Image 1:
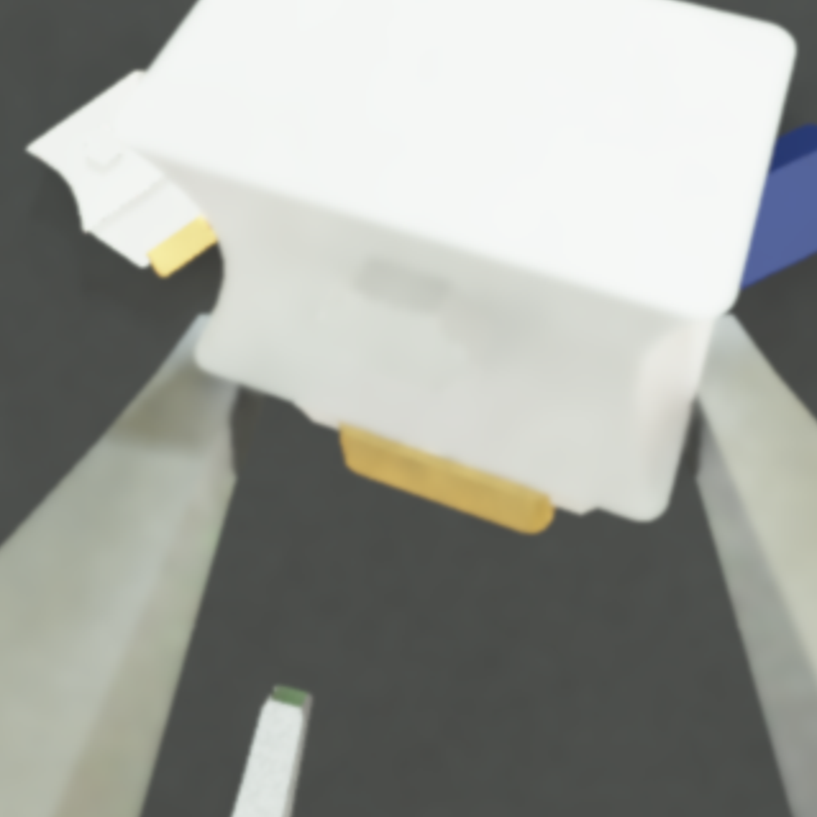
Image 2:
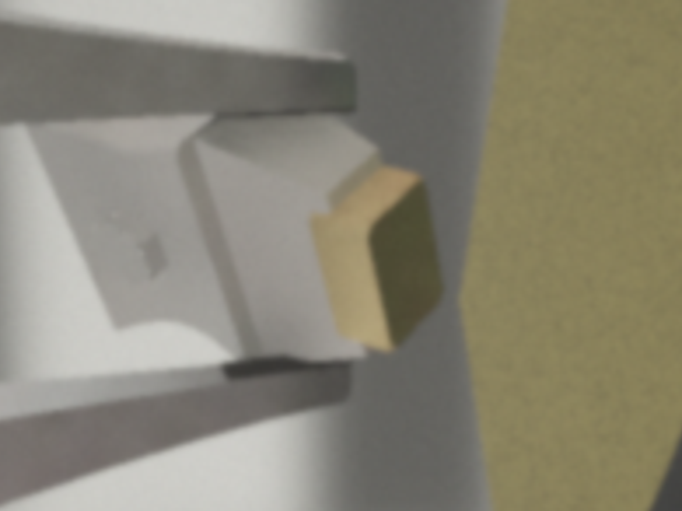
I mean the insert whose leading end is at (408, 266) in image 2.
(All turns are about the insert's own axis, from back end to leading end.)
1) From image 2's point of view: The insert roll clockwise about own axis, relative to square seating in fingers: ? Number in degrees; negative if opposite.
-20

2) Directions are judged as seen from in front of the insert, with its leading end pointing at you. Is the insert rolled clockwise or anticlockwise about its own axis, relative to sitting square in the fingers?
anticlockwise

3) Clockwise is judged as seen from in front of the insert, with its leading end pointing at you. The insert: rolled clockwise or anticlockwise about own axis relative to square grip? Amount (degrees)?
anticlockwise, 20°

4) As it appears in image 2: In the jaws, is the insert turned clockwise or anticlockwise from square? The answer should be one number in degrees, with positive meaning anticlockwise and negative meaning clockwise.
20
